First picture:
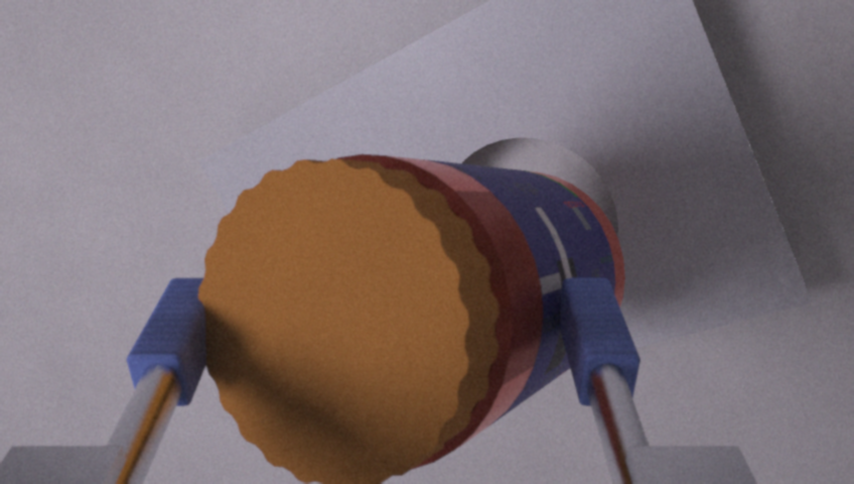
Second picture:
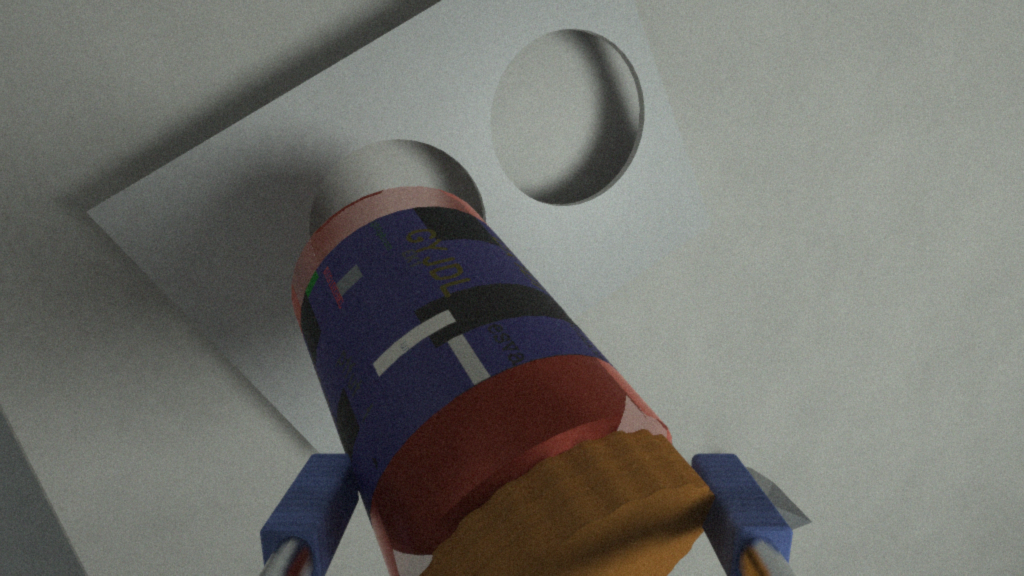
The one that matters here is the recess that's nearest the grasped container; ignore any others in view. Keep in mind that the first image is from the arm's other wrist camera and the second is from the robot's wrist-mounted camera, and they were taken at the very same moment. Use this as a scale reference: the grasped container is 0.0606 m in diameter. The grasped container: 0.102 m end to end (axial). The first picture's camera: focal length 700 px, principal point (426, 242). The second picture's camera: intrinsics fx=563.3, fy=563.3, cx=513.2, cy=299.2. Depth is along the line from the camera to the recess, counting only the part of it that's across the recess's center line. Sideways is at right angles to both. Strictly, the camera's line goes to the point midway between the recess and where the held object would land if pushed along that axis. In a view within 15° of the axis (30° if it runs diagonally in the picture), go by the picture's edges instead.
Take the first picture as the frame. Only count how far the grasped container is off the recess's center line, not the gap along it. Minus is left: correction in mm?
-7.2 mm

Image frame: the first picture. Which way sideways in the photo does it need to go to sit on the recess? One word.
left

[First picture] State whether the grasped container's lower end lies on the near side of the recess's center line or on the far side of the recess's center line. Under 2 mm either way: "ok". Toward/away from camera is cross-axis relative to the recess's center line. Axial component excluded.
Near side

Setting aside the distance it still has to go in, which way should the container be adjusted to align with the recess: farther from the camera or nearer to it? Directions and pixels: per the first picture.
Farther

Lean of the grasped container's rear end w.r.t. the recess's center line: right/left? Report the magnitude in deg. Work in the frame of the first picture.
Left, 15.9 degrees

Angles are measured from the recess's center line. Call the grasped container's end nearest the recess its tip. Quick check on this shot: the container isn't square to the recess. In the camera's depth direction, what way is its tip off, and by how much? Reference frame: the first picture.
Away from the camera, 13.1°

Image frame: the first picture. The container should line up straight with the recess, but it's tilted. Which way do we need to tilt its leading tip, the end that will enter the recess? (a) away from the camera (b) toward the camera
b

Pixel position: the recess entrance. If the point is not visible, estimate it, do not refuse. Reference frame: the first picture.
(525, 225)

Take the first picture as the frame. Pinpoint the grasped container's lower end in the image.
(524, 272)

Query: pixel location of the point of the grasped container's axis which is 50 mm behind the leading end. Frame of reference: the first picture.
(450, 291)

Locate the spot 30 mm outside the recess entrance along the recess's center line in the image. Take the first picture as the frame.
(505, 259)

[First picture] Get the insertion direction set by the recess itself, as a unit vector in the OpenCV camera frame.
[0.34, -0.38, 0.86]

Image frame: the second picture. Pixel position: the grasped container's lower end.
(396, 275)

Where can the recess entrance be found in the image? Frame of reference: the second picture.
(402, 230)

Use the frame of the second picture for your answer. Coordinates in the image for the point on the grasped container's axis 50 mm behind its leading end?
(467, 392)

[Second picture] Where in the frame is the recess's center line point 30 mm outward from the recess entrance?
(417, 251)

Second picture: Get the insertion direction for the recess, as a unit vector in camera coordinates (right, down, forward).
[-0.34, -0.34, 0.88]

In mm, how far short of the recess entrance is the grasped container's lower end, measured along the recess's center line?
43.5 mm

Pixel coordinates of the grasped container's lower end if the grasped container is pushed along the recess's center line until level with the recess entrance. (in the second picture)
(378, 239)

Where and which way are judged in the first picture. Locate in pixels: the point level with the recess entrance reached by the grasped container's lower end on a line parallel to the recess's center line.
(551, 221)
